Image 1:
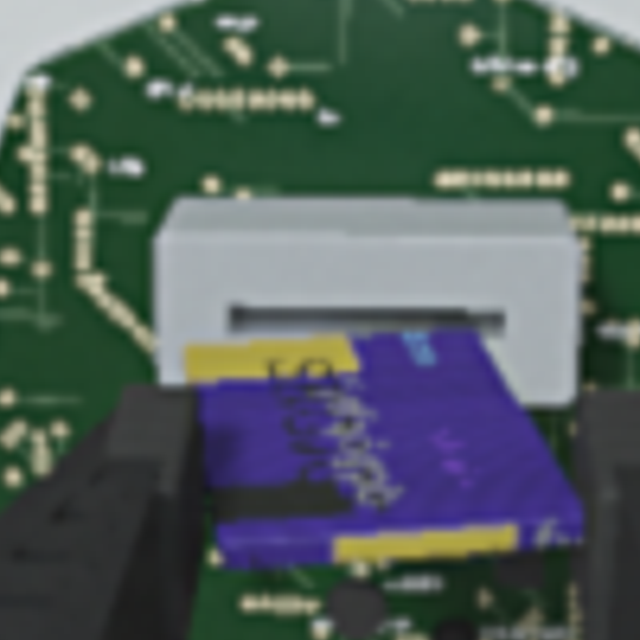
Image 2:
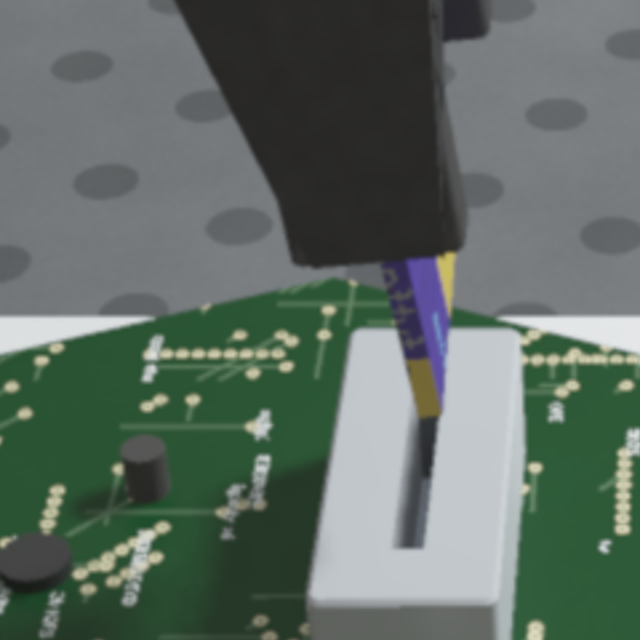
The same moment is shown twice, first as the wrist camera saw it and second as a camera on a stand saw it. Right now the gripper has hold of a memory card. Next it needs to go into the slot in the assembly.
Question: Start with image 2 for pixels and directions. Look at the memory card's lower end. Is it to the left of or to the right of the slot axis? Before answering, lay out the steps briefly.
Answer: Leading end at (438, 310), slot at (419, 455)
Gap along the axis ≈ 13.6 mm
Pushed straight in, it lands at (446, 435)
Its miss has a component of 28.2 px to the right
Scale that way ≈ 11.58 px/mm
Offset = 28.2 / 11.58 = 2.4 mm
Answer: right

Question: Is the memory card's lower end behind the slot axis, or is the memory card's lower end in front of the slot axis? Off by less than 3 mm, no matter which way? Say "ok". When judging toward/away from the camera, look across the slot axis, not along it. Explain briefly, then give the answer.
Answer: Image 2: leading end at (438, 310), slot at (419, 455)
Image 1: leading end at (330, 347), slot at (367, 322)
Let g be the gap along the axis, d the offset away from image 2's camera, and s the offset to the right in image 2
s ≈ 2.4 mm
In image 2 it looks 12.1 mm out along the axis: 0.78 g + 0.63 d = 12.1
In image 1 it looks -2.8 mm across the axis (right is positive): -0.99 d - 0.16 s = -2.8
Solving: g = 13.5 mm, d = 2.4 mm
Answer: ok

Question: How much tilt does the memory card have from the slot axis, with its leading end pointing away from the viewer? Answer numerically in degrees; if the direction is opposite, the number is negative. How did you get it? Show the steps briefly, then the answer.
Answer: Leading end at (438, 310)
10 mm back along its center line: (419, 228)
If it were straight, that would be at (432, 212)
The difference has a component of 12.1 px toward the viewer
At about 6.8 px/mm, that's 12.1 / 6.8 = 1.8 mm
Its rear end leans asin(1.8 / 10) = 10° that way, so its leading end points away from the viewer
Answer: 10

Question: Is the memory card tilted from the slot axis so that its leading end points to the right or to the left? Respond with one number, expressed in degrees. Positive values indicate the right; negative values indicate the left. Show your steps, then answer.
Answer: Leading end at (438, 310)
10 mm back along its center line: (419, 228)
If it were straight, that would be at (432, 212)
The difference has a component of 13.7 px to the left
At about 12.22 px/mm, that's 13.7 / 12.22 = 1.1 mm
Its rear end leans asin(1.1 / 10) = 6° that way, so its leading end points to the right
Answer: 6

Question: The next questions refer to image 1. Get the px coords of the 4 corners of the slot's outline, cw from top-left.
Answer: (228, 305), (507, 309), (506, 338), (228, 334)

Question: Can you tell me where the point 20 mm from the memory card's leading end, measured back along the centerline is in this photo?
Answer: (374, 460)

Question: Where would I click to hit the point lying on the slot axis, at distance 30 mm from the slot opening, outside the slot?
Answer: (360, 448)

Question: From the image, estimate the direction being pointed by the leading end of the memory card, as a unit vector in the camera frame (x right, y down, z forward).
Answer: [-0.18, -0.35, 0.92]

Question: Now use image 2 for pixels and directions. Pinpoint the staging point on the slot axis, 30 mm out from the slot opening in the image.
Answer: (399, 165)

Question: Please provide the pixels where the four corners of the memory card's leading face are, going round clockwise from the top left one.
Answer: (434, 211), (457, 209), (443, 417), (417, 418)

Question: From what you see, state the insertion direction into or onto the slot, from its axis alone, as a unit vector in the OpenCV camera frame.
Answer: [-0.02, 0.83, 0.56]

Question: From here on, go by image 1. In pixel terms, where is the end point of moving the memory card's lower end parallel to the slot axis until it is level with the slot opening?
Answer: (336, 298)

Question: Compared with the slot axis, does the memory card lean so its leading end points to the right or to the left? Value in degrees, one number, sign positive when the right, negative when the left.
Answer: -11

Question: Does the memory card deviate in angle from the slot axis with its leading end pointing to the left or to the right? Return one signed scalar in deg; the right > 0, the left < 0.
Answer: -11

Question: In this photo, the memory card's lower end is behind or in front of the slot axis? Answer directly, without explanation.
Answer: in front
